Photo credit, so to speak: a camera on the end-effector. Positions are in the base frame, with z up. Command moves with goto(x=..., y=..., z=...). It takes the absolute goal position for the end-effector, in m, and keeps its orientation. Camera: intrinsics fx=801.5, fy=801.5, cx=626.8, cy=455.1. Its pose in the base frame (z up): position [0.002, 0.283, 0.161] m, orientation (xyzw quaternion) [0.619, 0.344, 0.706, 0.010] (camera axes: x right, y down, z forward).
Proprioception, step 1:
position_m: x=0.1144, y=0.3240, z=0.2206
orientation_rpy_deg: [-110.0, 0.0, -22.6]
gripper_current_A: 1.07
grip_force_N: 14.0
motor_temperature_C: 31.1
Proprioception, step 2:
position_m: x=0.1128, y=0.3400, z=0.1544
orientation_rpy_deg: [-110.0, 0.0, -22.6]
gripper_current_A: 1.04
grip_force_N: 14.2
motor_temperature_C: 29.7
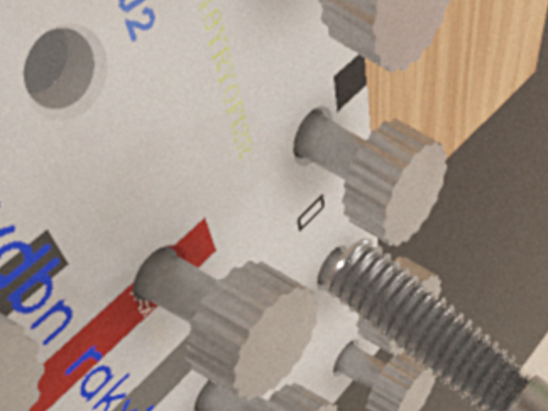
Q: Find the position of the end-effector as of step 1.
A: x=0.1144, y=0.3240, z=0.2206
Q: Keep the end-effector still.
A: goto(x=0.1128, y=0.3400, z=0.1544)
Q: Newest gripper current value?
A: 1.04 A
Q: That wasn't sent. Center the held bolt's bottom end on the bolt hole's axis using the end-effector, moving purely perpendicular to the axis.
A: goto(x=0.1082, y=0.3415, z=0.1544)
